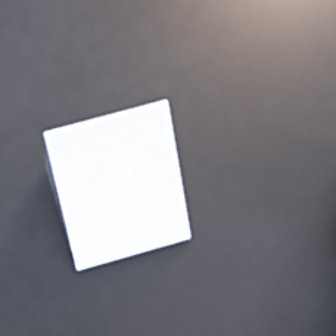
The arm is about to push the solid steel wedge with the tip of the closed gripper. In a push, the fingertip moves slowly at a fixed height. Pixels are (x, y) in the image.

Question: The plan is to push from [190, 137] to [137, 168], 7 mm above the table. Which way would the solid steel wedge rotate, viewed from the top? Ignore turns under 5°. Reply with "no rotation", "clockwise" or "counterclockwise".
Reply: no rotation
